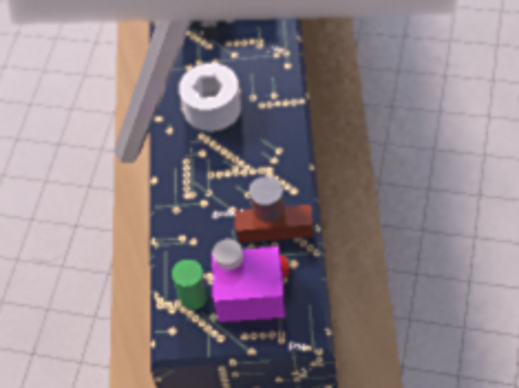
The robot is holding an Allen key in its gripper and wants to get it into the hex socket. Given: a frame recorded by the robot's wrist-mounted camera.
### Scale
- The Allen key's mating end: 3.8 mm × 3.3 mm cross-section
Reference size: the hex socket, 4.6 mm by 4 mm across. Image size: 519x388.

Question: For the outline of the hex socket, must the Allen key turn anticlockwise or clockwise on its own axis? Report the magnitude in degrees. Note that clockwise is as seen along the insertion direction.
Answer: Unclear from this view: somewhere between 21° clockwise and 7° anticlockwise. A closer look or another angle would help.

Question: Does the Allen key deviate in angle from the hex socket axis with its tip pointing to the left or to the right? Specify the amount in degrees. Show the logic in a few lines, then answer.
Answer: Tip at [126, 153]
30 mm back along its center line: [169, 34]
If it were straight, that would be at [83, 3]
The difference has a component of 76.7 px to the right
At about 8.61 px/mm, that's 76.7 / 8.61 = 8.9 mm
Its rear end leans asin(8.9 / 30) = 17° that way, so its tip points to the left
So: 17° left

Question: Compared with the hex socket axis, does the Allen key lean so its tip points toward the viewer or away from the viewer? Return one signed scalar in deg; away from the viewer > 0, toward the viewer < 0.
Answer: 12

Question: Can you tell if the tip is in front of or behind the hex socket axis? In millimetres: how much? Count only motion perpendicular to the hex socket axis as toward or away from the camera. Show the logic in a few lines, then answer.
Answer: Tip at [126, 153], hex socket at [208, 86]
Gap along the axis ≈ 13.3 mm
Pushed straight in, it lands at [142, 206]
Its miss has a component of 102.7 px toward the viewer
Scale that way ≈ 5.34 px/mm
Offset = 102.7 / 5.34 = 19.2 mm
So: 19.2 mm in front
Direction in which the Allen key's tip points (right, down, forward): [-0.17, 0.49, 0.86]
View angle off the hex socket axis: 40°
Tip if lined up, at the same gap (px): [197, 29]
